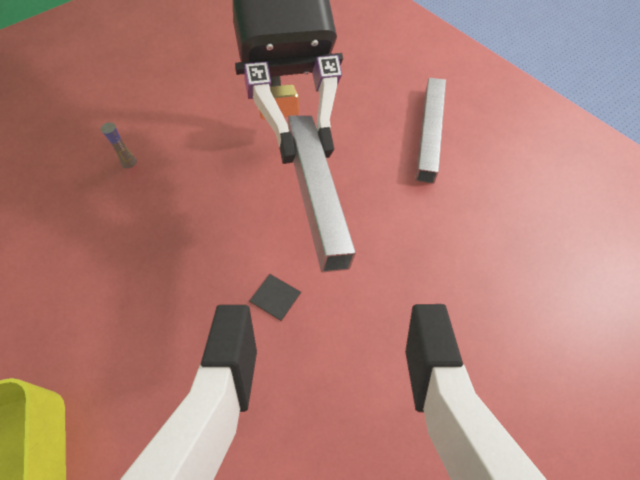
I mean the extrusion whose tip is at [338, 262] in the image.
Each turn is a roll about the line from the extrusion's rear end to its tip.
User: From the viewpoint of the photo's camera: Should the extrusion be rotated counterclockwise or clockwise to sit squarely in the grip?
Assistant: counterclockwise
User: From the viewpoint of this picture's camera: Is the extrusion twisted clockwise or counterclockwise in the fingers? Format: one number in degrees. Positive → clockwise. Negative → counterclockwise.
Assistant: 6
